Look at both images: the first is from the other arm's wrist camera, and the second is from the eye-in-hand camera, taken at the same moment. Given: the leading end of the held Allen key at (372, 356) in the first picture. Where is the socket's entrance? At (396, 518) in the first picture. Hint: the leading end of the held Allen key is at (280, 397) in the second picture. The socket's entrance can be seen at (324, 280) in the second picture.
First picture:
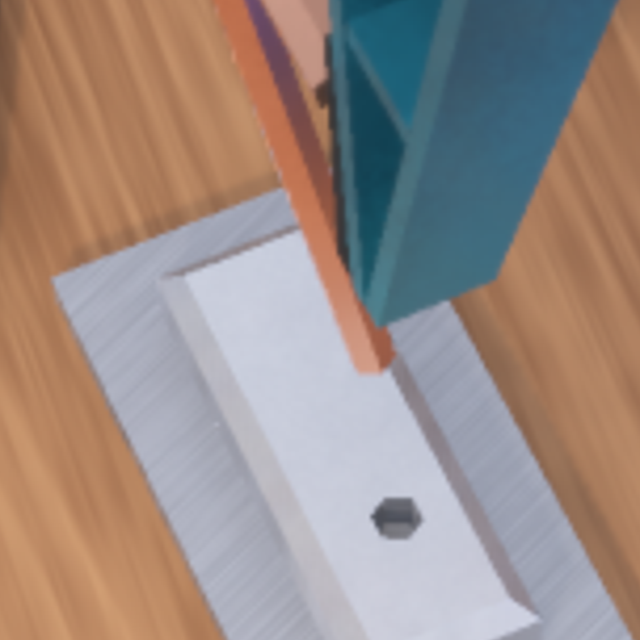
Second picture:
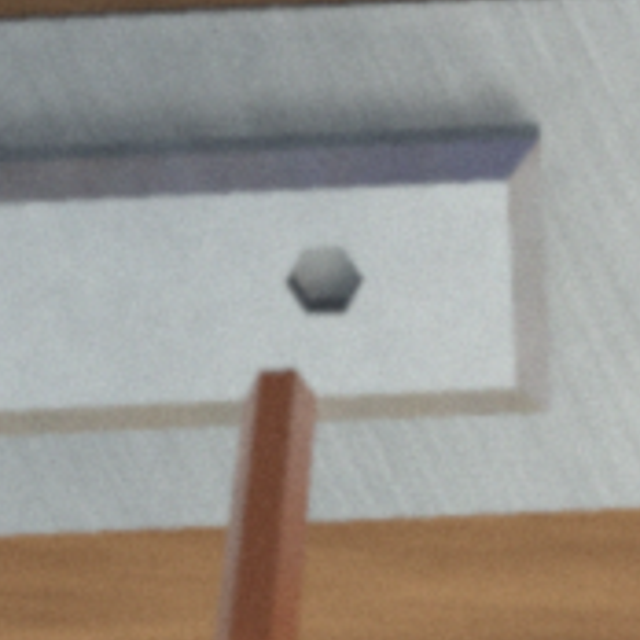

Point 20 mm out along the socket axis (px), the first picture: (391, 387)
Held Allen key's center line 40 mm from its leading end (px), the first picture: (263, 62)
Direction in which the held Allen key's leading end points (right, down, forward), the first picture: [0.16, 0.31, 0.94]
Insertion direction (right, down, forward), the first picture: [0.02, 0.38, 0.92]
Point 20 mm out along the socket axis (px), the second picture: (306, 362)
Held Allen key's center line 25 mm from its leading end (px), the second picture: (257, 623)
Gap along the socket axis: 23.2 mm
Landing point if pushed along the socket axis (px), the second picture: (303, 298)
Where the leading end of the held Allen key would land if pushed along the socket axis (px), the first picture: (380, 510)
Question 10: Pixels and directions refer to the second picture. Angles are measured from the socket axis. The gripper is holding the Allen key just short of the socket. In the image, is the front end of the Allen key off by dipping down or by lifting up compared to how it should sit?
up
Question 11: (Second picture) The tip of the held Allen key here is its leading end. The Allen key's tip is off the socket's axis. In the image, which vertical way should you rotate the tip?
Down
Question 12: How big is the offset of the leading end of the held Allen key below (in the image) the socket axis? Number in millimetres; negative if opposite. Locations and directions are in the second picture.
0.9
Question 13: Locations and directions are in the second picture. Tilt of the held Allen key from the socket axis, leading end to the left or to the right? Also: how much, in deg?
Left, 1°
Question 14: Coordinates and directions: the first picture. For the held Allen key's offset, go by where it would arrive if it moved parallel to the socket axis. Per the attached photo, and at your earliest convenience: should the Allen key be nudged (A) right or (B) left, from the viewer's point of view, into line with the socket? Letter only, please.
A
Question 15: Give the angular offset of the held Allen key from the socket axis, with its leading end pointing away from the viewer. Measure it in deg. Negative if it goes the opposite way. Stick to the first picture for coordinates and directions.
4
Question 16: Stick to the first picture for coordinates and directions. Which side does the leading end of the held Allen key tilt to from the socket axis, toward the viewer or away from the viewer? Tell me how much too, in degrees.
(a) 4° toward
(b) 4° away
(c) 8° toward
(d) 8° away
b
